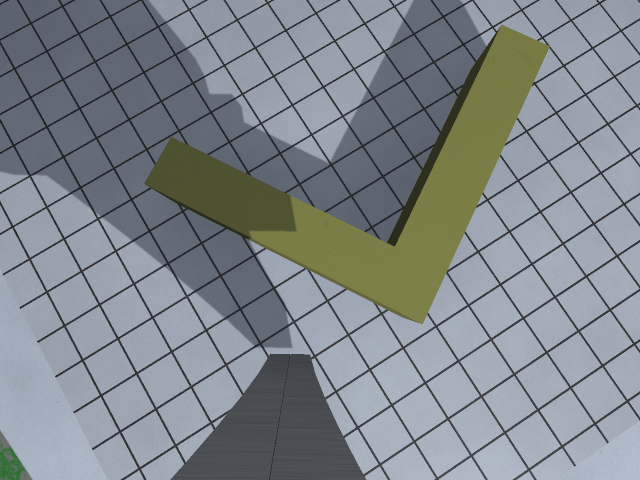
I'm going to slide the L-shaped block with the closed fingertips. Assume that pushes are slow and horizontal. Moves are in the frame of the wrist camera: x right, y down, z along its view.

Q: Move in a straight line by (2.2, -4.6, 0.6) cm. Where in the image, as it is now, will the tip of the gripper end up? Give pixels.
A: (352, 235)

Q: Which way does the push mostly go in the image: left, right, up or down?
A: up

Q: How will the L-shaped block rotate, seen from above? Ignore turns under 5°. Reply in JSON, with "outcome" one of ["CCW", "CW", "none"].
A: {"outcome": "none"}
